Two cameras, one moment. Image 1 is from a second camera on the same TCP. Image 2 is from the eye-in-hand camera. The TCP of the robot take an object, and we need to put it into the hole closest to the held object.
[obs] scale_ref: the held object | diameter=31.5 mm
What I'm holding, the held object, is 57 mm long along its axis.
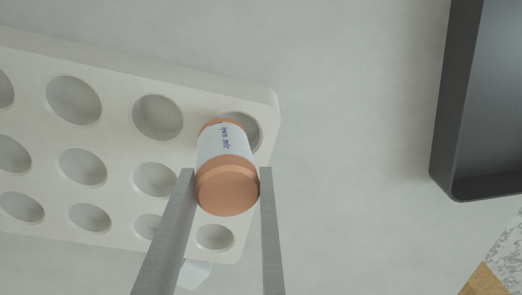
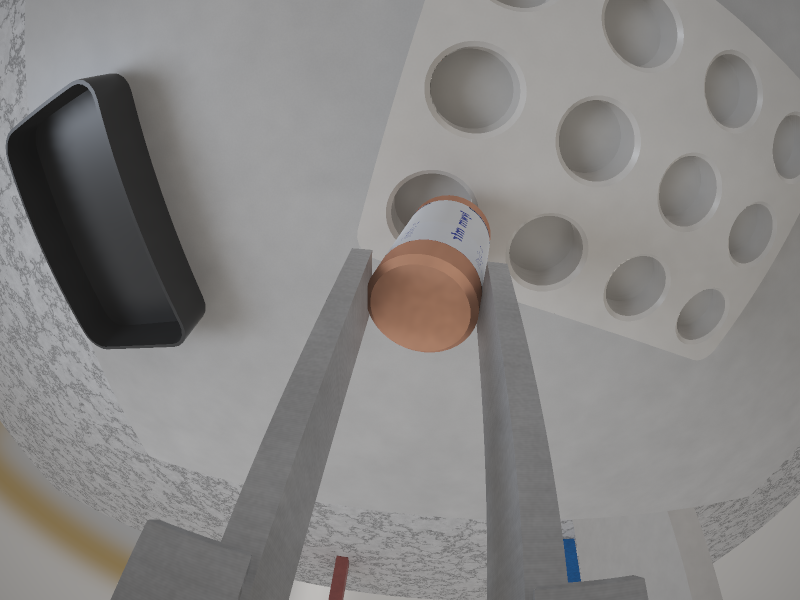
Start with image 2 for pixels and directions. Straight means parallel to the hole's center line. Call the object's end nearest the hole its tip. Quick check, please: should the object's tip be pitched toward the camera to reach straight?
Yes
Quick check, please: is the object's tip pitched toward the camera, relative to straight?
No
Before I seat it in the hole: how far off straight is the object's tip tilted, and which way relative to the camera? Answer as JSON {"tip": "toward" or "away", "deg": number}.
{"tip": "away", "deg": 2}
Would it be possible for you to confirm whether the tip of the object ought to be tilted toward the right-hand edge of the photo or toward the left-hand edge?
It ought to be tilted toward the left-hand edge.
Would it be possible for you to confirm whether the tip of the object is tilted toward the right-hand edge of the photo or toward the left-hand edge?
It is tilted toward the right-hand edge.
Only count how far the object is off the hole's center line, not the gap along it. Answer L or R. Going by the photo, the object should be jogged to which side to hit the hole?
L
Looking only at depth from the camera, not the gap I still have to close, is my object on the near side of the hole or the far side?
It's on the far side.
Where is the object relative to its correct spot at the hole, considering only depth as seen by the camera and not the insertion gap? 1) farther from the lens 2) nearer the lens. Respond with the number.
1
